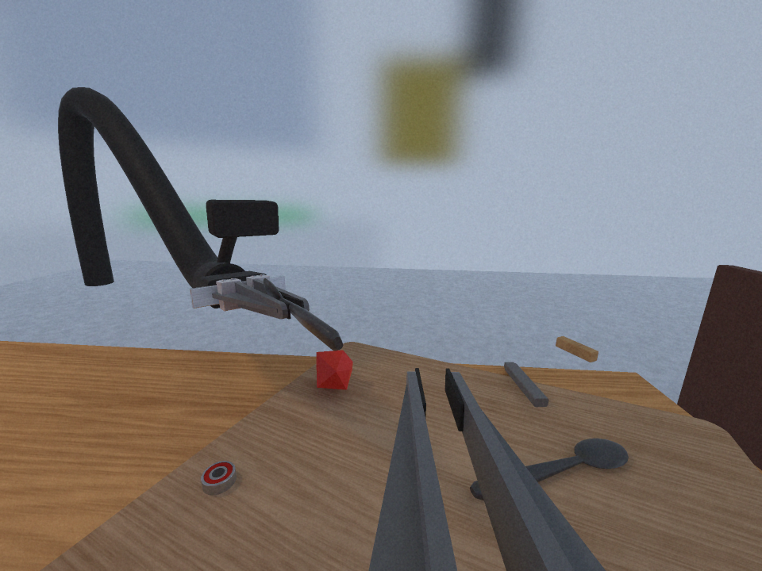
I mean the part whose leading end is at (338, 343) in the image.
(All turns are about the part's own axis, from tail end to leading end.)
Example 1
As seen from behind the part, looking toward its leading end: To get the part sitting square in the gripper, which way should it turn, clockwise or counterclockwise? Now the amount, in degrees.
counterclockwise, 20°

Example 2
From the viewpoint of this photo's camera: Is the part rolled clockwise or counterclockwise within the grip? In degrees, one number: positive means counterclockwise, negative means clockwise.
20

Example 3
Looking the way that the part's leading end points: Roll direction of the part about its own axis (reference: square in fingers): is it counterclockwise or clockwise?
clockwise
